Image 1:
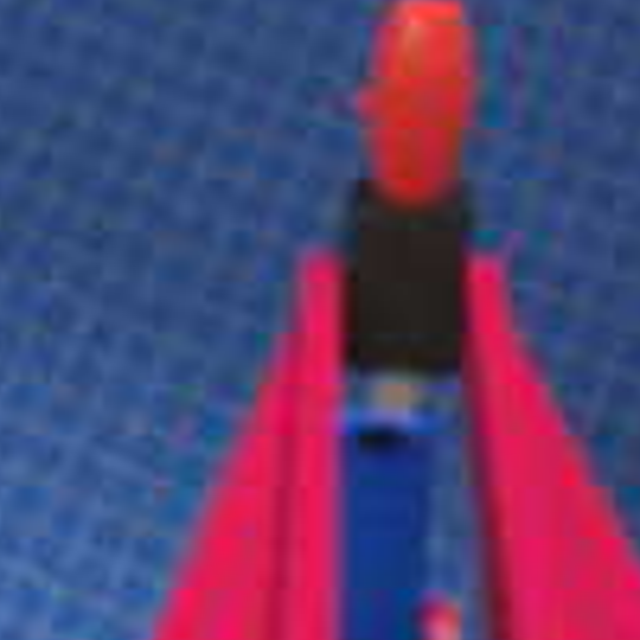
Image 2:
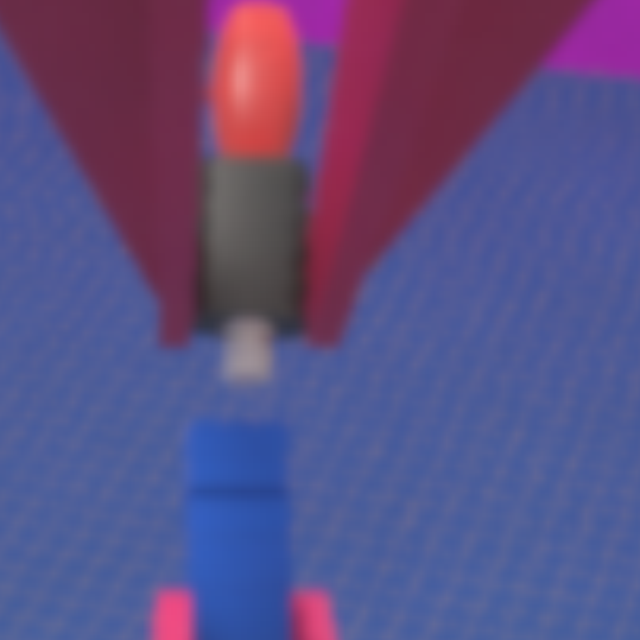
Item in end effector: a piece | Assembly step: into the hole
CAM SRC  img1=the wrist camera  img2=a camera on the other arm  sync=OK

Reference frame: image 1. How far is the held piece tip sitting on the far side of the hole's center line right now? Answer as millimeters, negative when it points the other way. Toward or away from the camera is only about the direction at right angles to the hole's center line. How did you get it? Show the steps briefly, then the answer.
Image 1: leading end at (392, 410), hole at (380, 435)
Image 2: leading end at (246, 380), hole at (237, 430)
Let g be the gap along the axis, d the offset away from image 1's camera, and s the offset to the right in image 1
s ≈ 0.8 mm
In image 1 it looks 2.0 mm out along the axis: 0.87 g + 0.49 d = 2.0
In image 2 it looks 4.1 mm out along the axis: 0.97 g - 0.25 d = 4.1
Solving: g = 3.6 mm, d = -2.3 mm
Answer: -2.3
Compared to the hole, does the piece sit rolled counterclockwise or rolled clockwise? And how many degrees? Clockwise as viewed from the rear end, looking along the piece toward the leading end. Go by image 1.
Unclear from this view: somewhere between 49 degrees clockwise and 11 degrees counterclockwise. A closer look or another angle would help.
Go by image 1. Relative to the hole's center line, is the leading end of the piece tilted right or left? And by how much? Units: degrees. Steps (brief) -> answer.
Leading end at (392, 410)
30 mm back along its center line: (424, 51)
If it were straight, that would be at (405, 54)
The difference has a component of 18.8 px right
At about 13.48 px/mm, that's 18.8 / 13.48 = 1.4 mm
Its rear end leans asin(1.4 / 30) = 3° that way, so its leading end points left
Answer: 3 degrees left
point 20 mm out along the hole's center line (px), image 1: (389, 209)
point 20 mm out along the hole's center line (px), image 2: (234, 203)
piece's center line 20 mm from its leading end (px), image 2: (254, 156)
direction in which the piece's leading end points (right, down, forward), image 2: [-0.05, 0.92, -0.39]
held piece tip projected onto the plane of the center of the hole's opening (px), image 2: (247, 423)
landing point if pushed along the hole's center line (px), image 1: (390, 450)
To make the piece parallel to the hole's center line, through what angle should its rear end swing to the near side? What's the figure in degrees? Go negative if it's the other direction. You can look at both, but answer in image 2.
+2
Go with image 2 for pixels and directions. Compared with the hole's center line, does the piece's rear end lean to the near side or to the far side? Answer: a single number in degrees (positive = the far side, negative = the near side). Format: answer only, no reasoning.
+2
